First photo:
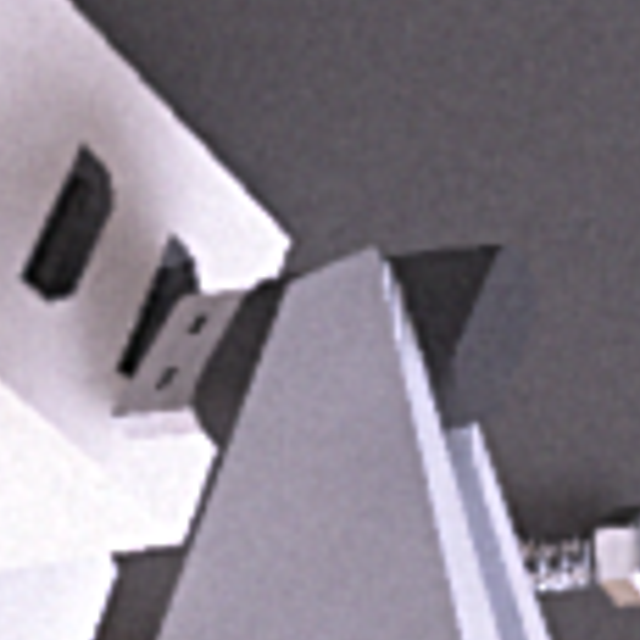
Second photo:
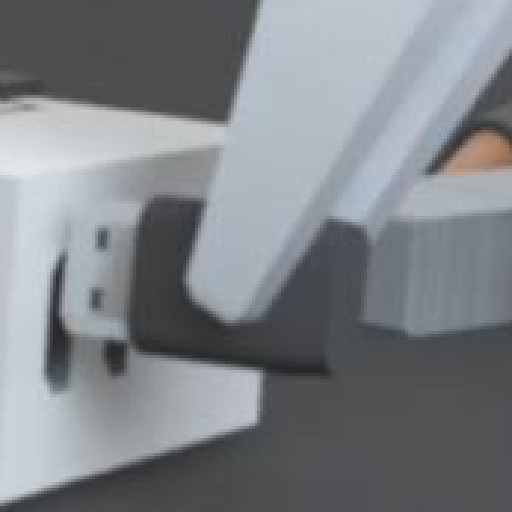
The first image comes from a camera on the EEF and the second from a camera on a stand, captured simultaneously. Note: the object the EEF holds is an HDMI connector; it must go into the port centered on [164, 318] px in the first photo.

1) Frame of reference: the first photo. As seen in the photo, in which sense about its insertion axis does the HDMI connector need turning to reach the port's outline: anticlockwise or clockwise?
anticlockwise

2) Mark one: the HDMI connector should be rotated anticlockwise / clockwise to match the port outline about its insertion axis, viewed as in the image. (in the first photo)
anticlockwise

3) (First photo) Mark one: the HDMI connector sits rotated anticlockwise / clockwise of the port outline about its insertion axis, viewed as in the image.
clockwise

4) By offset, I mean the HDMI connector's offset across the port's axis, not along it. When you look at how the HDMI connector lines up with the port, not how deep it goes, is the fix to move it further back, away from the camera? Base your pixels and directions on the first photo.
Yes

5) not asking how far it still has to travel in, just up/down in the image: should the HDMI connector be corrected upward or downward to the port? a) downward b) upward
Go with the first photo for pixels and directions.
b

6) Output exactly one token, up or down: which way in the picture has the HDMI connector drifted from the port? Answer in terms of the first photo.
down

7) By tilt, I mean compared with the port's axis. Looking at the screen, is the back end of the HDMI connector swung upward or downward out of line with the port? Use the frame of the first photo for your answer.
downward

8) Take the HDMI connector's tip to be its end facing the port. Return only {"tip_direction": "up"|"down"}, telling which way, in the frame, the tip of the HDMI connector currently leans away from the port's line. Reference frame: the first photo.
{"tip_direction": "up"}
